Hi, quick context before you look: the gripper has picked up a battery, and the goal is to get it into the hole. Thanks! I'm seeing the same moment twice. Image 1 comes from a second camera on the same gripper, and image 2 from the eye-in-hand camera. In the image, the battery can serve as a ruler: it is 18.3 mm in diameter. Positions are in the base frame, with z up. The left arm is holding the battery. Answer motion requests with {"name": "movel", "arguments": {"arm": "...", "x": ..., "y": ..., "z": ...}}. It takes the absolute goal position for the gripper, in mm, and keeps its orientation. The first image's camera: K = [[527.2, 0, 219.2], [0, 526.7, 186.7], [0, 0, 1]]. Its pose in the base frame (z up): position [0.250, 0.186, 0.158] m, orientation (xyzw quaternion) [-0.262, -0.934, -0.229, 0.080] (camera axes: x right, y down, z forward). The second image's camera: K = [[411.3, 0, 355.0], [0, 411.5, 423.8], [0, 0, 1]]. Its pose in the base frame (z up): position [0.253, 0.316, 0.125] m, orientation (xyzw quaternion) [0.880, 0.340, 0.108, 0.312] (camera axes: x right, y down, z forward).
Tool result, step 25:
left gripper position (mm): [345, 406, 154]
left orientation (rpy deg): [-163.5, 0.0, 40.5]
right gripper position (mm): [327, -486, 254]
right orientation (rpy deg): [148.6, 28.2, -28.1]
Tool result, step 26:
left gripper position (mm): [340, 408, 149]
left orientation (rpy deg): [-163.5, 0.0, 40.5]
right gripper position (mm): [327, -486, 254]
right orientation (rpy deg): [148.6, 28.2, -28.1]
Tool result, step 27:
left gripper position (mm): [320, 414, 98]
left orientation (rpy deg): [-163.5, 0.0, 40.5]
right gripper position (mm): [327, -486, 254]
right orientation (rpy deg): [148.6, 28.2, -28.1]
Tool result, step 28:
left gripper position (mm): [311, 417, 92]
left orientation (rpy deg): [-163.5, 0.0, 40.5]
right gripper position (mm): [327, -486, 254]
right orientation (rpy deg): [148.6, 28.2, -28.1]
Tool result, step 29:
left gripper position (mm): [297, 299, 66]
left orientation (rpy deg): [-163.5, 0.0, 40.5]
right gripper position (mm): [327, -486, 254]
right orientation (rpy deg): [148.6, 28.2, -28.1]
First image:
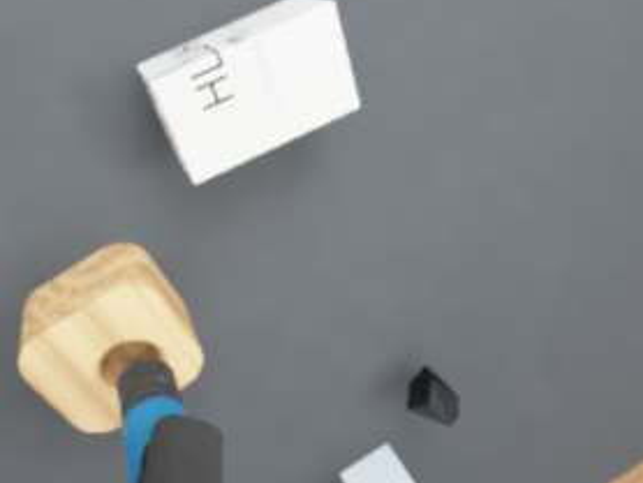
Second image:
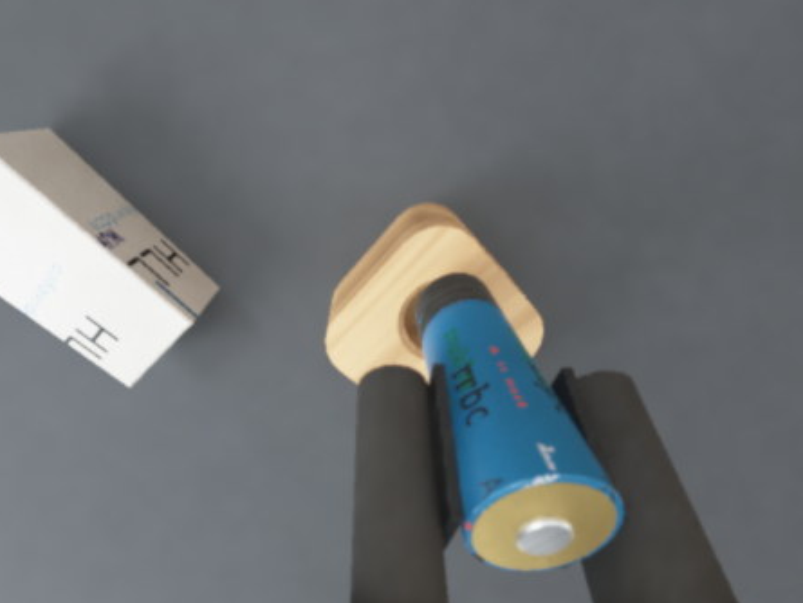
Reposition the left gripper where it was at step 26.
{"name": "movel", "arguments": {"arm": "left", "x": 340, "y": 408, "z": 149}}
